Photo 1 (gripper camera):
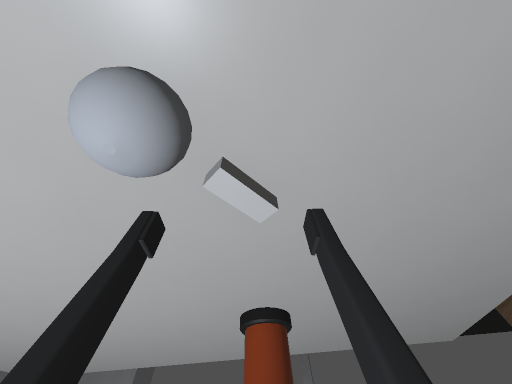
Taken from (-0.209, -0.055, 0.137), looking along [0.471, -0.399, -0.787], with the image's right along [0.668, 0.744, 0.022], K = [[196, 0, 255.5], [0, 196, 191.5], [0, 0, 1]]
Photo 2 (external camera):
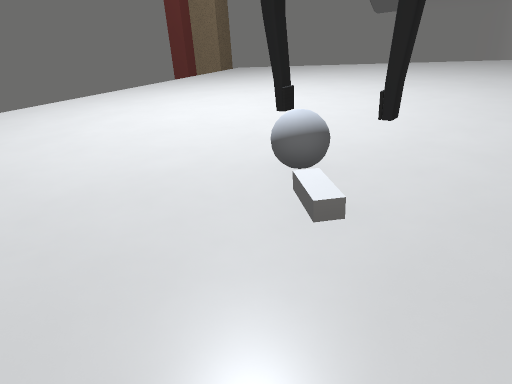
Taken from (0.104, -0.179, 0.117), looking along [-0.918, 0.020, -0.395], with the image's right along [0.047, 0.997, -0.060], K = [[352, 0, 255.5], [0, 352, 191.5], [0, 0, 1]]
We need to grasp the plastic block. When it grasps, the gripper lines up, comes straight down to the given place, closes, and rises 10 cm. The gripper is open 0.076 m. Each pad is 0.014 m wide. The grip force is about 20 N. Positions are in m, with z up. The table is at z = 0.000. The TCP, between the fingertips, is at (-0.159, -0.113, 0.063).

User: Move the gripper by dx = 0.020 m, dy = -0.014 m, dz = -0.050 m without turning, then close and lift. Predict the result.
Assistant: It's held firmly, and lifts cleanly.

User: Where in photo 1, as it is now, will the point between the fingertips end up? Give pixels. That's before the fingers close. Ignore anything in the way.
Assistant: (244, 195)

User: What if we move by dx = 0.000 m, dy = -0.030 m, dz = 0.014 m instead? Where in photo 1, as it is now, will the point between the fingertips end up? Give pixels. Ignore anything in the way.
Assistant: (193, 264)

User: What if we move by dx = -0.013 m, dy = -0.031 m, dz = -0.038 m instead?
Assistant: (194, 191)
